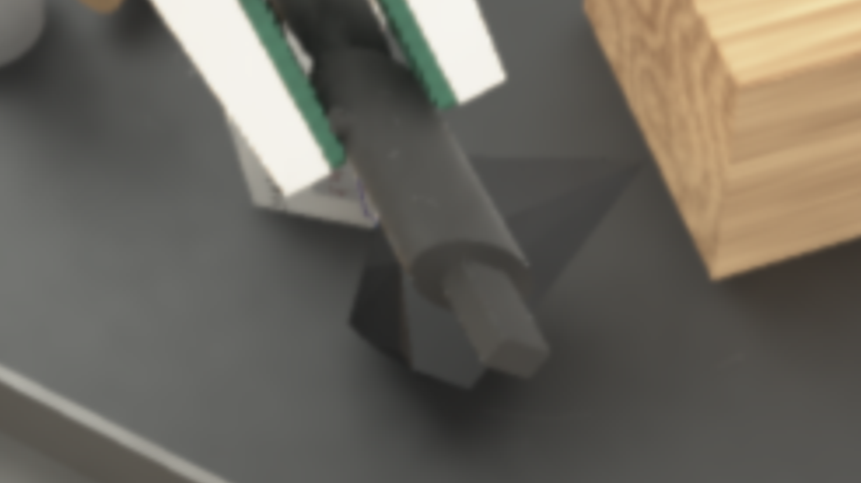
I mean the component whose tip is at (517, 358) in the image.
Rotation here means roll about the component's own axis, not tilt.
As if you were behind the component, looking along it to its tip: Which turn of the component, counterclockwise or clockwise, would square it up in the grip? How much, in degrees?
32 degrees counterclockwise
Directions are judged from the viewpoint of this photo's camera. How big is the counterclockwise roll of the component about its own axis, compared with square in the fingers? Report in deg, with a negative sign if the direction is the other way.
32
